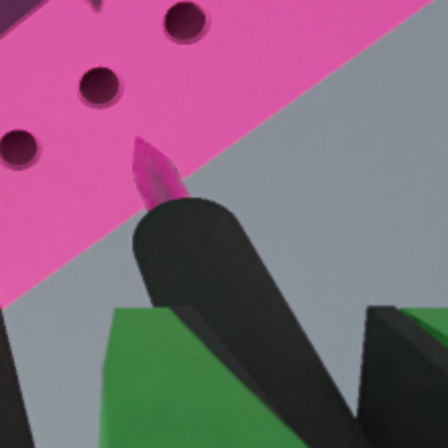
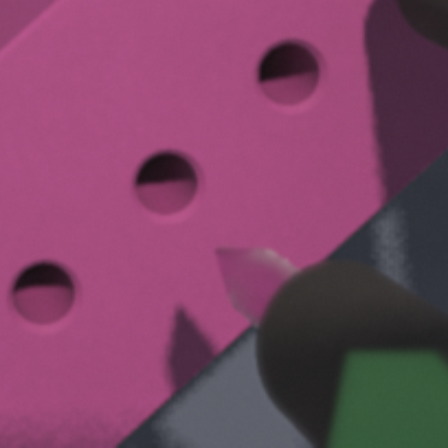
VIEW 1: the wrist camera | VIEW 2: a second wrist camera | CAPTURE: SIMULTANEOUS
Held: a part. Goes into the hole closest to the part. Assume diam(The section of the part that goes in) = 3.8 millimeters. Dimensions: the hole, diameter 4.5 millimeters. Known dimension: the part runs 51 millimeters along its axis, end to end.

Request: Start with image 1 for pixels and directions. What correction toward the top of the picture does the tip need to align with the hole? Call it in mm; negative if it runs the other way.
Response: +0.5

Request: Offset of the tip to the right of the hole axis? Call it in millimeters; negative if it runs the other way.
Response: +0.1

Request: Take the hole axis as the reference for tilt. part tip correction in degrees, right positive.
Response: -4.0

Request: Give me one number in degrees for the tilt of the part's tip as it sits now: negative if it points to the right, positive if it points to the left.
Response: -4.0°

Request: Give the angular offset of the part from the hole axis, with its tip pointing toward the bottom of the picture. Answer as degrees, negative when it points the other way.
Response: -6.4

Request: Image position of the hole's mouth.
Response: (100,86)

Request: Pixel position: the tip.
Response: (138,138)

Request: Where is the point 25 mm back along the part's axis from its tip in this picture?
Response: (235,343)

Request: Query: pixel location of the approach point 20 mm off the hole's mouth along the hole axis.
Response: (167,173)

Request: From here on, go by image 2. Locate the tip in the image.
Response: (219,251)

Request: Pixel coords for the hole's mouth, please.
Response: (168,186)

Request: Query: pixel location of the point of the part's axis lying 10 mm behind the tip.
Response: (291,310)

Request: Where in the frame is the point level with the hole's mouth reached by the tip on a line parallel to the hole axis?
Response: (166,179)

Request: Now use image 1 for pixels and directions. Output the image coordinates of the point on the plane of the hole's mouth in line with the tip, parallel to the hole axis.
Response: (101,91)

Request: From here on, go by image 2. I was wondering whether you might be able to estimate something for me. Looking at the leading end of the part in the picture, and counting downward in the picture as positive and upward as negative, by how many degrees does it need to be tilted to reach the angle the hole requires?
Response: -6.4°

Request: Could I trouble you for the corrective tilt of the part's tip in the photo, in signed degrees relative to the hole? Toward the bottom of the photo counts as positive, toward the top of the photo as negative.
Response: -6.4°
